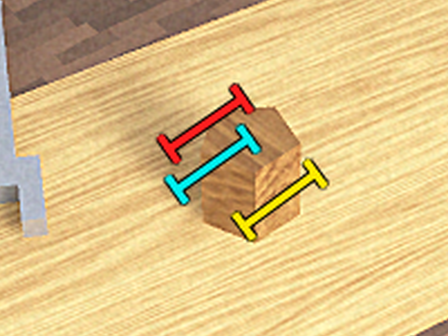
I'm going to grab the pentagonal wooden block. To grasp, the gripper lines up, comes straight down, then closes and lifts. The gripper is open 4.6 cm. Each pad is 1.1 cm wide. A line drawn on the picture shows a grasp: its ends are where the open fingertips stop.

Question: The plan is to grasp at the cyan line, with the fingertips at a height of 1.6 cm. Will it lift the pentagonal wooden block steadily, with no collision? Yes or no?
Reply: No
